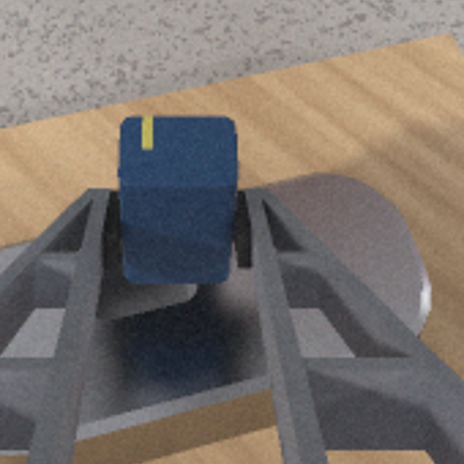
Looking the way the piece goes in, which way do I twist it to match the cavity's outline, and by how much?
Counterclockwise, 14°

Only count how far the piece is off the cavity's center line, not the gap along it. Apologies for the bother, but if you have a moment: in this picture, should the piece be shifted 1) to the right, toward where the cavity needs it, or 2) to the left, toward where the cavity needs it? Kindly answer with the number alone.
2

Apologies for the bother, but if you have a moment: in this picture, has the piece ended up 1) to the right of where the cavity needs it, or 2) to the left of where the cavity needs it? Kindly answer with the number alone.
1

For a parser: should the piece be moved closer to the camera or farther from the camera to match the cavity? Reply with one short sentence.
It should be moved farther from the camera.
